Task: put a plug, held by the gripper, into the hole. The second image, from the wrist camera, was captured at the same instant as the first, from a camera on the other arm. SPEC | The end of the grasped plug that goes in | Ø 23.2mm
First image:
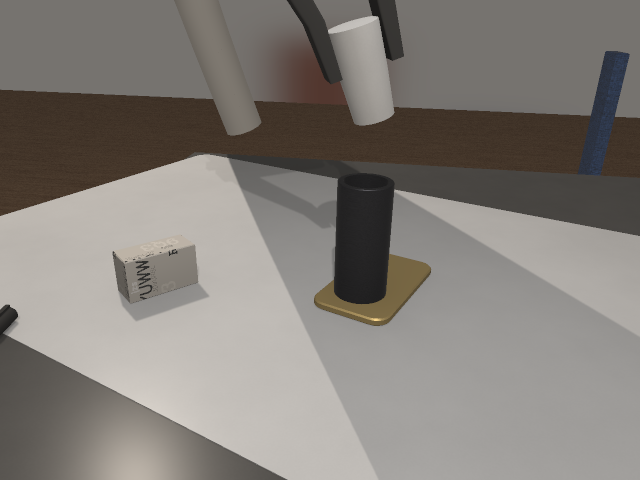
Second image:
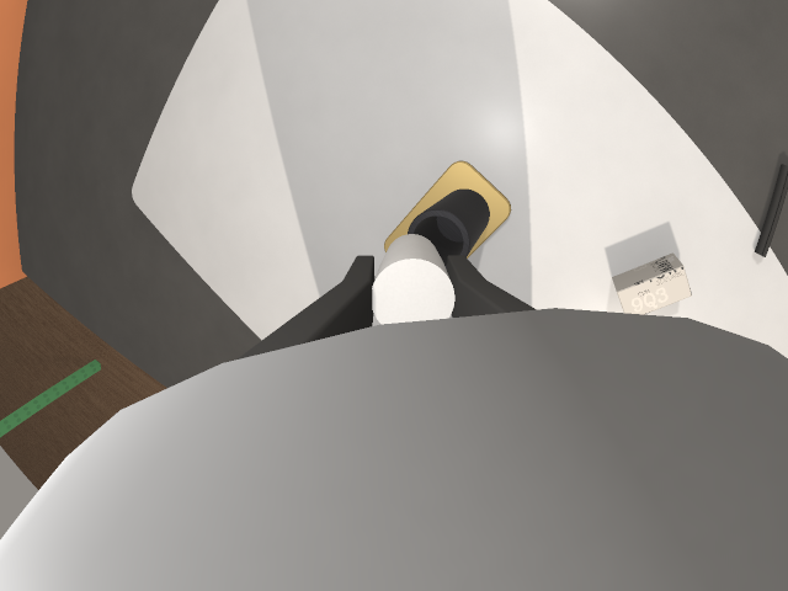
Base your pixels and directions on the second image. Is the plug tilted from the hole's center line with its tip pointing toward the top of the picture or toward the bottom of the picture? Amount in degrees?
3° down
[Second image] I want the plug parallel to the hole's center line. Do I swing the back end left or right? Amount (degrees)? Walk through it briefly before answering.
Tip at x=411, y=259
30 mm back along its center line: x=412, y=284
If it were straight, that would be at x=384, y=286
The difference has a component of 27.0 px right
At about 2.95 px/mm, that's 27.0 / 2.95 = 9.2 mm
Its back end leans asin(9.2 / 30) = 18° that way, so its tip points left
=> 18° left
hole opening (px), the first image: x=366, y=181
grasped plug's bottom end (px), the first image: x=373, y=116
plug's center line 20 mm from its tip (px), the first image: x=364, y=76
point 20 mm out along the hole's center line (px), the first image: x=368, y=142
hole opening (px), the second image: x=437, y=241
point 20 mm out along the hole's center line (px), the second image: x=425, y=253
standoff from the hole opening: 33.1 mm
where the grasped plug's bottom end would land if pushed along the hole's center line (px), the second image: x=433, y=238
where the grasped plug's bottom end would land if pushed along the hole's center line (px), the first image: x=370, y=181
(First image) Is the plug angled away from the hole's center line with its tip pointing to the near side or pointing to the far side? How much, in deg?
8° to the far side
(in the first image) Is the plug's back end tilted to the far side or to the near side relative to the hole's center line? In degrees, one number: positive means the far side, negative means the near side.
-8
